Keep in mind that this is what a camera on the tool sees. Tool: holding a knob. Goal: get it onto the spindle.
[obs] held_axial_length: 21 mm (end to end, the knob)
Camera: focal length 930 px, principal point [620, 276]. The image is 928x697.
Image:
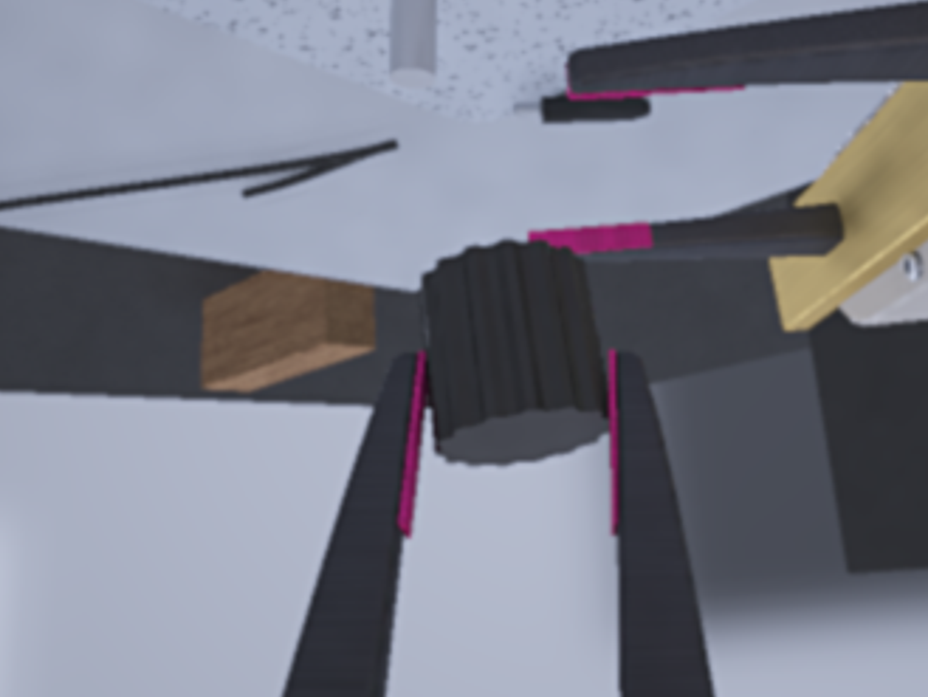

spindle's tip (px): [412, 78]
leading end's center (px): [502, 279]
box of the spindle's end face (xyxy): [388, 68, 436, 88]
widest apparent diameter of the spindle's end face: 48 px
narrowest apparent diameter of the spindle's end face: 20 px
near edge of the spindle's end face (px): [411, 68]
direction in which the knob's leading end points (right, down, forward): [-0.18, -0.89, 0.42]
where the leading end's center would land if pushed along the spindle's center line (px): [500, 85]
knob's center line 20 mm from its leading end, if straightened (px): [504, 443]
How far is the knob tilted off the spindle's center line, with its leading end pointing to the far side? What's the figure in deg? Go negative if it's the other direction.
+13.3
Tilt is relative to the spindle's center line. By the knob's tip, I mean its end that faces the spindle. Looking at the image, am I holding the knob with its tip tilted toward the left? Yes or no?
Yes
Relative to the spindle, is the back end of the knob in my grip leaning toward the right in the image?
Yes
